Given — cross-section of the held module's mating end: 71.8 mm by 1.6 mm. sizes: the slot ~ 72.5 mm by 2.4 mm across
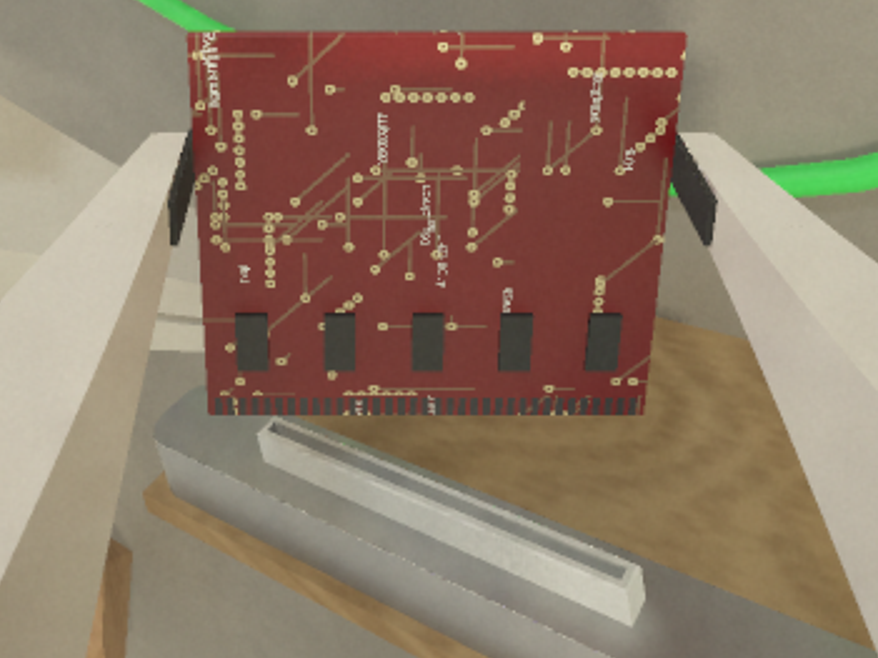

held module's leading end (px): (425, 412)
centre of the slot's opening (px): (425, 490)
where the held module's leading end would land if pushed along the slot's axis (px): (445, 500)
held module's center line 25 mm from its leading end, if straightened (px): (397, 286)
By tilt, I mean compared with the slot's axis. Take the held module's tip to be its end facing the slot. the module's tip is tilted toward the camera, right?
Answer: no
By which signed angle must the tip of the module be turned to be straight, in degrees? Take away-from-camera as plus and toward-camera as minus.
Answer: -3°
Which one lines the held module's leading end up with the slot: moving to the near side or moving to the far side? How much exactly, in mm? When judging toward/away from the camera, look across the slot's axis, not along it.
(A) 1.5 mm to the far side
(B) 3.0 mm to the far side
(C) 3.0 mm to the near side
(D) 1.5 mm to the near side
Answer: B
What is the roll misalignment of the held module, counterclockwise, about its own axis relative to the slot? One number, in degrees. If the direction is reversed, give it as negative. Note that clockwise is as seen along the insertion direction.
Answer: +36
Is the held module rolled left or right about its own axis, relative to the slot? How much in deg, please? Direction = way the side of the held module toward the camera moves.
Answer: right, 36°
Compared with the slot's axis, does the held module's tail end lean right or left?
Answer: right
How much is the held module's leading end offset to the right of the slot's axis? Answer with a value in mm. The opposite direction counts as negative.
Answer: +2.9
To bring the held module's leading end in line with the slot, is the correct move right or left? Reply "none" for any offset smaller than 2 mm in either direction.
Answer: left
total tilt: 12°
